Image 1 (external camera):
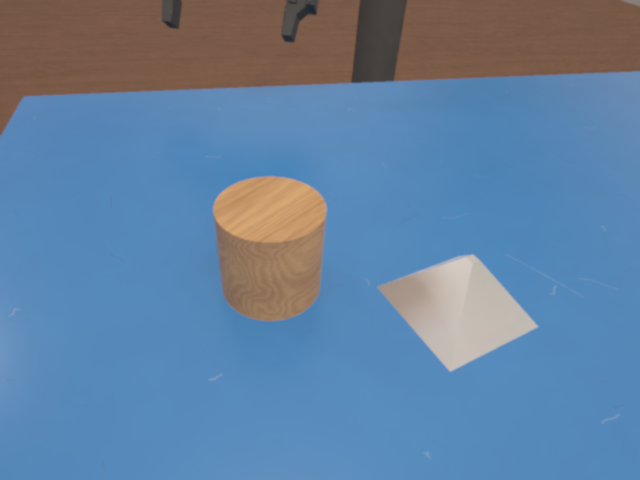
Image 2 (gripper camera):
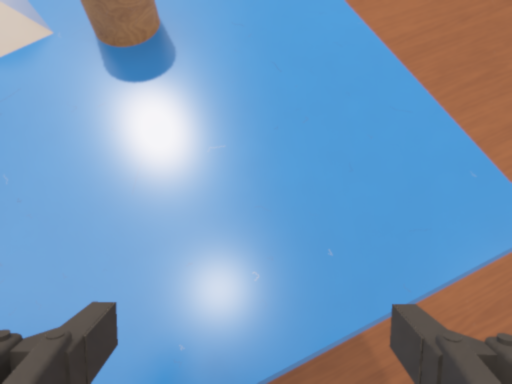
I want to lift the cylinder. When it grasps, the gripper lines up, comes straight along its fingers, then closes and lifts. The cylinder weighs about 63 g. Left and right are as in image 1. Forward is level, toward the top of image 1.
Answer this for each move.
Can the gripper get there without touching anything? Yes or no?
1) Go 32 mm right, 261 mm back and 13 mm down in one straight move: No
